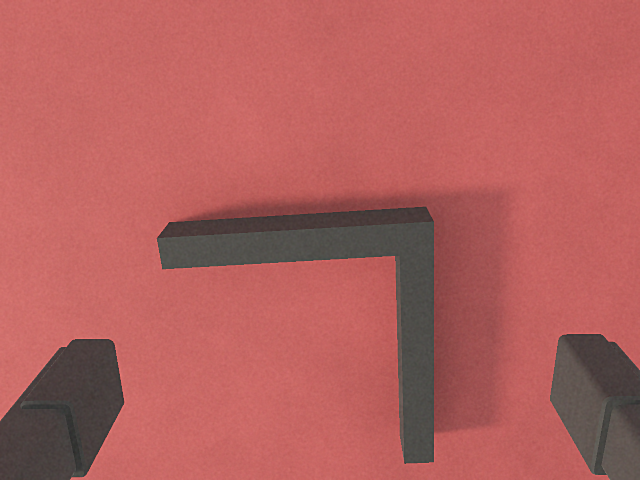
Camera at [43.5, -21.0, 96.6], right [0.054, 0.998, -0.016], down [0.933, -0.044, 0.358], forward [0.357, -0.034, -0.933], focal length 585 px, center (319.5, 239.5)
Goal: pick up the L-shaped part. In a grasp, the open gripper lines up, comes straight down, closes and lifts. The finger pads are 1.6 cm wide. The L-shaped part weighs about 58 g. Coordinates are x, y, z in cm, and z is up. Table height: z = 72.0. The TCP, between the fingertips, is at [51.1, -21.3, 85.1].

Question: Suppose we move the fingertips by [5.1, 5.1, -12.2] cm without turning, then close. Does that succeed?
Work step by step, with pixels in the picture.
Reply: Open fingertips: [340, 312] and [561, 309]
Their height above the table: 0.9 cm
Way in: clear.
The fingers overlap it by 1.1 cm from their tips.
Width at the pads: 1.4 cm
Once gripped, the pads press on it head-on.
Weight: about 58 g
Center of mass: [356, 296], 2.7 cm horizontally from the middle of where it's gripped
The pads can hold that.
Answer: Yes.

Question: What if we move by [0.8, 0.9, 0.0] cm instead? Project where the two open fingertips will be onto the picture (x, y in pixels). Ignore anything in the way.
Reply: [165, 400] and [590, 397]

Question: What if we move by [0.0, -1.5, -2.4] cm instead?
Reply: [96, 324] and [465, 320]

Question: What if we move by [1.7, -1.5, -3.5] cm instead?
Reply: [119, 356] and [454, 352]
